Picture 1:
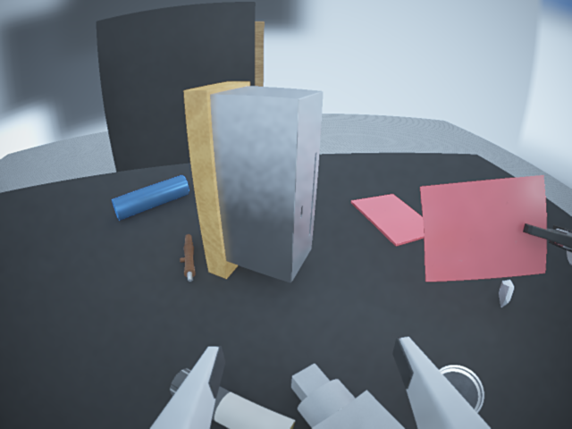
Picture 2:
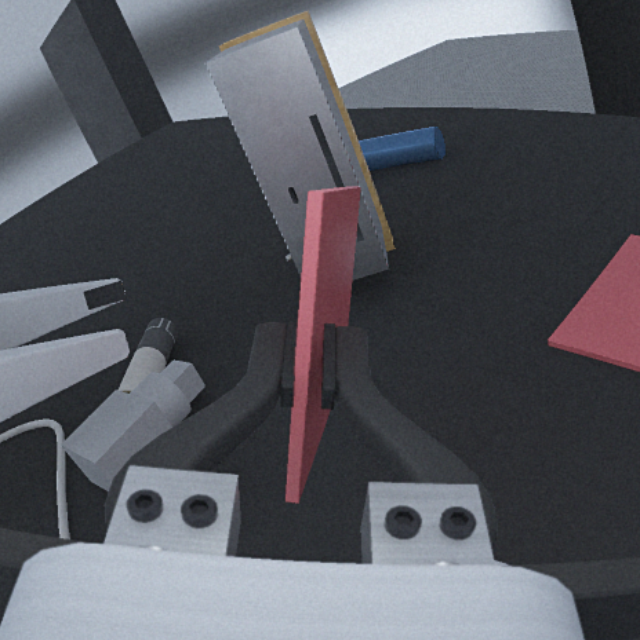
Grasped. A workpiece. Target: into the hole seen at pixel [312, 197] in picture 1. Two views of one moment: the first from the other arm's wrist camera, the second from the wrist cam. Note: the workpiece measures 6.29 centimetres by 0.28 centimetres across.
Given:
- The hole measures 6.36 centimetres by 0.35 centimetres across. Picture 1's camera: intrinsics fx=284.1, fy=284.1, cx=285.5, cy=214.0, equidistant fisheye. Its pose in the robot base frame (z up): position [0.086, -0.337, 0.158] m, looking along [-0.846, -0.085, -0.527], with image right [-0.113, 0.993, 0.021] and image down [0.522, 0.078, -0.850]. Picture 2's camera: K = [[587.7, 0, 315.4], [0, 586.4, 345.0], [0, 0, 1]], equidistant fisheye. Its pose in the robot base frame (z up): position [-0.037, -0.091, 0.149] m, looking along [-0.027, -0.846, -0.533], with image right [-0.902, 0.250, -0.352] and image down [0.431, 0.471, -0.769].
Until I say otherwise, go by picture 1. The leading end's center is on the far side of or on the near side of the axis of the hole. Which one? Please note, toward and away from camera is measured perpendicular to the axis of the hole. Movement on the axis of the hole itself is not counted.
Far side
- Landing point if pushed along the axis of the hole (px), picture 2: [343, 197]
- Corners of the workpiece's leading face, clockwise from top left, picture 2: [352, 186], [360, 186], [343, 371], [335, 370]
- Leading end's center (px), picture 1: [424, 235]
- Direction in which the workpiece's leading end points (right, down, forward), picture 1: [-0.86, 0.08, 0.50]
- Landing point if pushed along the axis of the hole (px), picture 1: [311, 208]
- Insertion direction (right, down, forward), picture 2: [0.03, -0.58, 0.82]
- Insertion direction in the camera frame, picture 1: [-0.92, -0.23, 0.33]

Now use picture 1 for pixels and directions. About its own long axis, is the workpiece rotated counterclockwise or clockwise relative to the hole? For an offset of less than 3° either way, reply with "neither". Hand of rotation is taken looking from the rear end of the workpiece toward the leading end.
Clockwise

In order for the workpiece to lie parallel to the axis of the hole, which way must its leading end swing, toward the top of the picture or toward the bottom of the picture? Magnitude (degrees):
Up, 17°

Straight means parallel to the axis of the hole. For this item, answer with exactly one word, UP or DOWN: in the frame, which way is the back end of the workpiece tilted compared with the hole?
UP

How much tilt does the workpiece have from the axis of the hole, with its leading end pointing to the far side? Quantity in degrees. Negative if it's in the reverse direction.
11

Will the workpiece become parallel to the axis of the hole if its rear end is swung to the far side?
Yes
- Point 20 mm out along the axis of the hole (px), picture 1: [341, 203]
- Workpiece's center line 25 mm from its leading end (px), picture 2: [339, 296]
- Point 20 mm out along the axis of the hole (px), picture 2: [338, 196]
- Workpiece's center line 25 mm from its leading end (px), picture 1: [460, 232]

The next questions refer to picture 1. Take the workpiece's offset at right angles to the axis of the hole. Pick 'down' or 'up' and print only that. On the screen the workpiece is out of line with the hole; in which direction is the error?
down

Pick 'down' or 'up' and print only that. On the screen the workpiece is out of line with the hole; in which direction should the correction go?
up
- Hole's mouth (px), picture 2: [337, 180]
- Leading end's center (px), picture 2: [347, 281]

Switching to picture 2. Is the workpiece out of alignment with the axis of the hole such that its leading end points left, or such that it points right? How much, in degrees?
Right, 6°

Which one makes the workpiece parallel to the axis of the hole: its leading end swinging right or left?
Left
